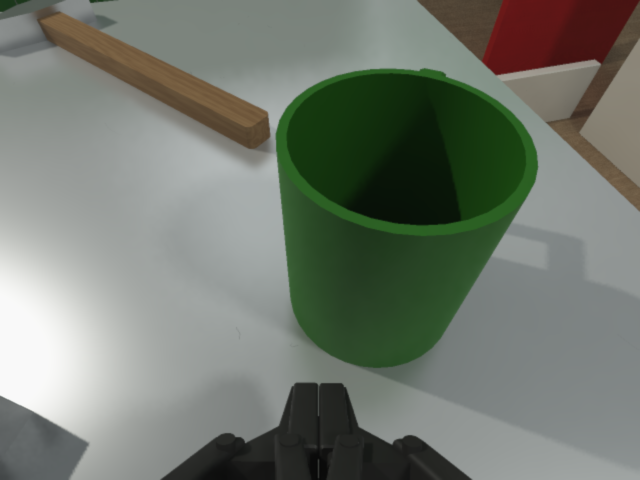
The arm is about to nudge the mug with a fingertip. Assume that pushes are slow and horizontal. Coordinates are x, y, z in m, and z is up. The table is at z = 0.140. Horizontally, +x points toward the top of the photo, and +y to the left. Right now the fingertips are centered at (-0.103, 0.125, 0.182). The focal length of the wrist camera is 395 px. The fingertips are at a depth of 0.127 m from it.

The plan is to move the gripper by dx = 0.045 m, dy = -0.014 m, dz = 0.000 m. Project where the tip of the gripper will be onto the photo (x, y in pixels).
(354, 292)

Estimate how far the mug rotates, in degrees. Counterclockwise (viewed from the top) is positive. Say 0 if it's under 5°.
0

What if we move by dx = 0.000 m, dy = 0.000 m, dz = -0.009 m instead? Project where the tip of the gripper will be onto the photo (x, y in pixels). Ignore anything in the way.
(318, 421)
